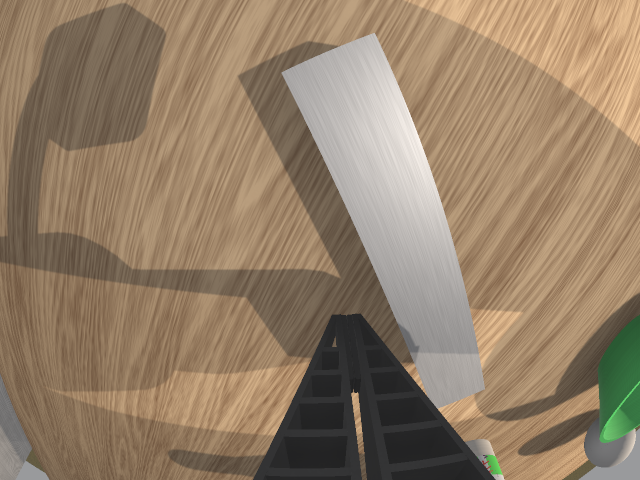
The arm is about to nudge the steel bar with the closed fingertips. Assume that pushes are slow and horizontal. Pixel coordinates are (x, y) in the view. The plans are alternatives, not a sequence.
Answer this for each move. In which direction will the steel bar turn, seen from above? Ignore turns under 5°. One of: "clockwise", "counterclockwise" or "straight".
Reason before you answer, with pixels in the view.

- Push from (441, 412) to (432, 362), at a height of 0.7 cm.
Center of mass: (410, 257)
The line of the push goes through the center of mass.
That leaves almost no lever to turn it.
Answer: straight

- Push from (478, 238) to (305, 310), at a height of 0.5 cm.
Center of mass: (410, 257)
Looking along the push, its line passes 1.1 cm left of the center of mass.
Pushing on the left turns it clockwise.
Answer: clockwise

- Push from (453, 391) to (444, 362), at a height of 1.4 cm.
Center of mass: (410, 257)
The line of the push goes through the center of mass.
That leaves almost no lever to turn it.
Answer: straight
